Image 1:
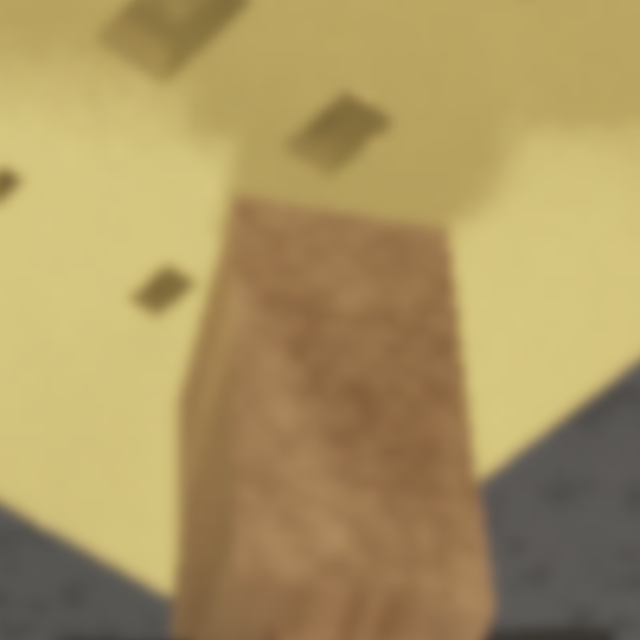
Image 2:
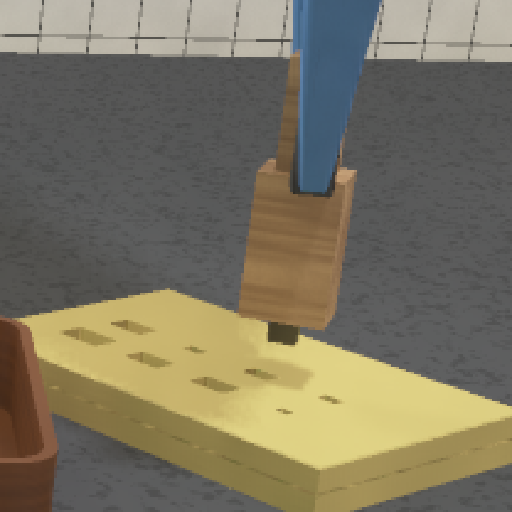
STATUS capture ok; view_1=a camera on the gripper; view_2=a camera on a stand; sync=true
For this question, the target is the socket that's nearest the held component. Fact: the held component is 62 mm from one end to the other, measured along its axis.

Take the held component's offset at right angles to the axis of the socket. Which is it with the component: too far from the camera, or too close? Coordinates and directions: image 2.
Too close to the camera, 2.1 mm.

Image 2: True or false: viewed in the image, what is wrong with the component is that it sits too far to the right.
True

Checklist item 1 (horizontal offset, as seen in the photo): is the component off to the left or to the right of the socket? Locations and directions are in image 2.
Right

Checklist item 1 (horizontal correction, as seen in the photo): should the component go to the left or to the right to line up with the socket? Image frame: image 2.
Left
